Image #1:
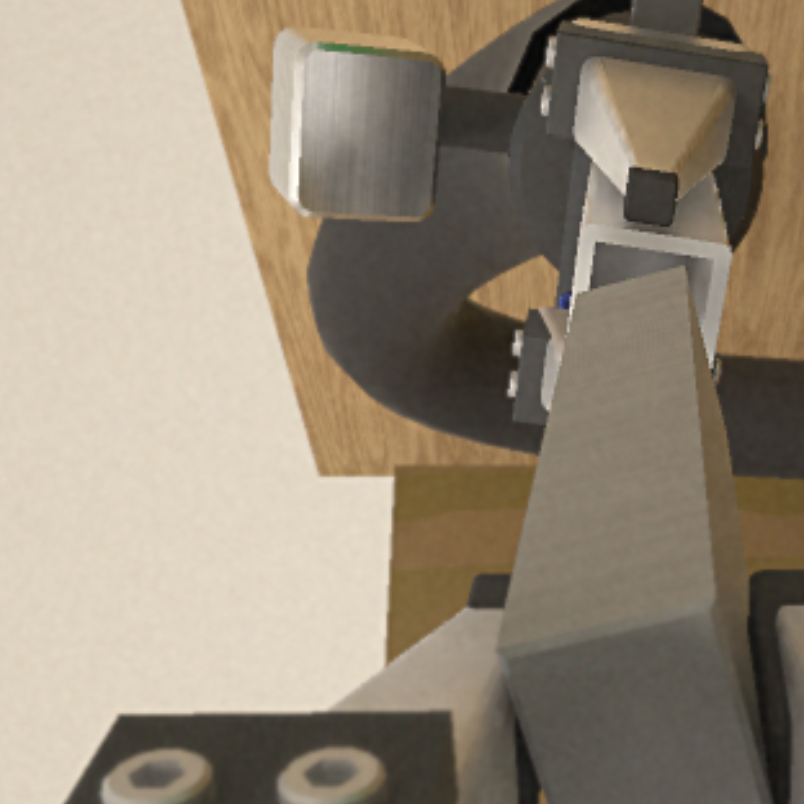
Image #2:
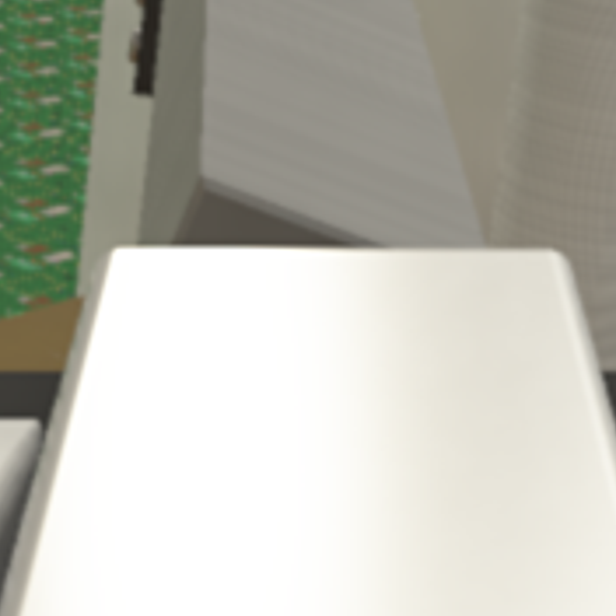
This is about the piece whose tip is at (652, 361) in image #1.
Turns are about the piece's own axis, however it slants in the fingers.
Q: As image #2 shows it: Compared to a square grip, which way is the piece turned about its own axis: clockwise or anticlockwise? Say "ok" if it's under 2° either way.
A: clockwise
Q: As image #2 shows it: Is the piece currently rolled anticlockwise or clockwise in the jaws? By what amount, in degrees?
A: clockwise, 14°
